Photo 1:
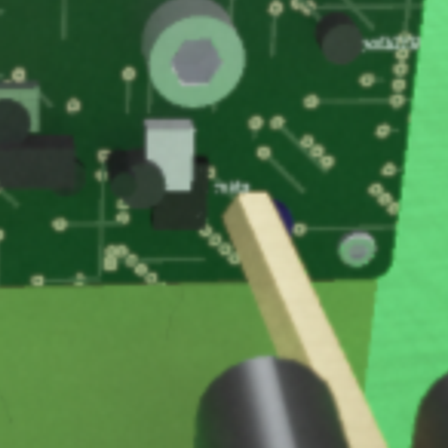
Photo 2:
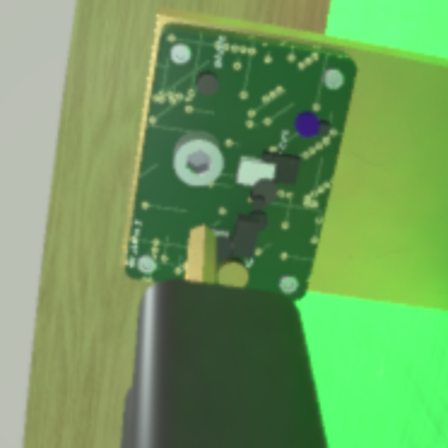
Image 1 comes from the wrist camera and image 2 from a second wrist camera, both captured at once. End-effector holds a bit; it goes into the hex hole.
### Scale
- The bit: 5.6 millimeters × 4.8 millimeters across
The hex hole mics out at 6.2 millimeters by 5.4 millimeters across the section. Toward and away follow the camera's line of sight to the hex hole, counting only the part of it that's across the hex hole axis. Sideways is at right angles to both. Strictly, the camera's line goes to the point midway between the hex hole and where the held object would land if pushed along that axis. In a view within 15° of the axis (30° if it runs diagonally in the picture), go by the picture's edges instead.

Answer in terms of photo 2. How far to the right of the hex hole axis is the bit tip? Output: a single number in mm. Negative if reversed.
-0.1
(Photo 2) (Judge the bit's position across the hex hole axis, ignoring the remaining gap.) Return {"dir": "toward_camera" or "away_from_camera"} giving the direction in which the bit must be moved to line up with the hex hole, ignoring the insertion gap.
{"dir": "toward_camera"}
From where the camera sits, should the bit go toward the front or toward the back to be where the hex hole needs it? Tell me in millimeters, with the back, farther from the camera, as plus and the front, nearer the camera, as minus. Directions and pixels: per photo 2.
-0.8 mm
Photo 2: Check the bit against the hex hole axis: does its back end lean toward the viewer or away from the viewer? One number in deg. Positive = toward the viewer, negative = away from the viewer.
+0.5
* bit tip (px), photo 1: (250, 215)
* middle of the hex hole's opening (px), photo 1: (196, 62)
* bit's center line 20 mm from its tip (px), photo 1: (288, 301)
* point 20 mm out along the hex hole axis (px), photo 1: (222, 126)
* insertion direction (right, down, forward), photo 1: [-0.04, -0.50, 0.87]
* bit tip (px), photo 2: (202, 237)
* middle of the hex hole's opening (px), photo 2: (198, 163)
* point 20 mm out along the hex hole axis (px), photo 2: (200, 192)
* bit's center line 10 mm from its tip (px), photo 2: (201, 258)
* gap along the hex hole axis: 42.9 mm
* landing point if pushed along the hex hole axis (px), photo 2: (198, 166)
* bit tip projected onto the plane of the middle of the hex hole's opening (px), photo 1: (190, 62)
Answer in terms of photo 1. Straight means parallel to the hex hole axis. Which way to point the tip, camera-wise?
Toward the camera.
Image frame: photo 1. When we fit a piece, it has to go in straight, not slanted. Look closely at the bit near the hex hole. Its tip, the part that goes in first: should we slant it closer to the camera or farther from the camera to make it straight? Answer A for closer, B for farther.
A
